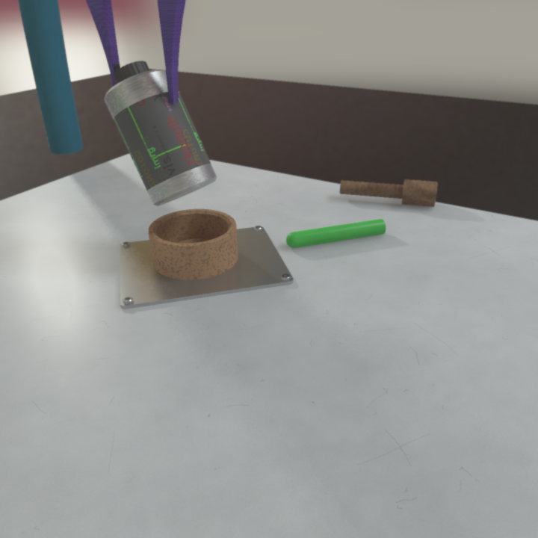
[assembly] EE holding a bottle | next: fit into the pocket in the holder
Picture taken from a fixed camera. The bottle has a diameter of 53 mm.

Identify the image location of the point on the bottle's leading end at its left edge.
[157, 206]

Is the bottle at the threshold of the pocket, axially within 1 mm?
no

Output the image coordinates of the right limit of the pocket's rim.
[228, 222]

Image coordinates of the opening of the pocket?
[192, 225]

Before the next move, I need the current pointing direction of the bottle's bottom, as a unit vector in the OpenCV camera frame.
[0.40, 0.90, 0.16]

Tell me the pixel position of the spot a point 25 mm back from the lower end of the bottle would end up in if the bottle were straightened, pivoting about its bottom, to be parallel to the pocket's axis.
[183, 161]

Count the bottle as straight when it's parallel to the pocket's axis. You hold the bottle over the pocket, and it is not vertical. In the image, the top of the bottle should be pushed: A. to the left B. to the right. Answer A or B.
B

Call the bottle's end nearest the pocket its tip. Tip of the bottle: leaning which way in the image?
Right

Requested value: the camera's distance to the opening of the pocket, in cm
41.4 cm

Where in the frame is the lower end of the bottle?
[186, 193]

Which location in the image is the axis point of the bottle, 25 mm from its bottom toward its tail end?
[172, 162]

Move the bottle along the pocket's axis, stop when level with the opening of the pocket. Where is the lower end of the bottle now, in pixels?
[189, 225]

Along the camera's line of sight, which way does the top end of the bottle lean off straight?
Away from the camera

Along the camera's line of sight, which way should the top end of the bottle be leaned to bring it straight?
Toward the camera
